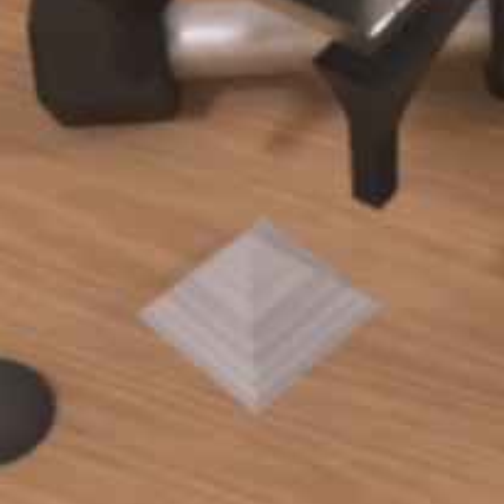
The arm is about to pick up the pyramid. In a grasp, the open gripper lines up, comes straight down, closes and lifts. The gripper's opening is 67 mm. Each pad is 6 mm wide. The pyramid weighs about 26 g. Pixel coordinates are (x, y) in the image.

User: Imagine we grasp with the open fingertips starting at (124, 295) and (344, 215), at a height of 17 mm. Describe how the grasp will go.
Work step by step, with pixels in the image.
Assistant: Way in: clear.
The fingers overlap it by 11 mm from their tips.
They meet a corner or a slope.
That's too steep for friction to hold.
Answer: It slips out of the fingers as they lift.
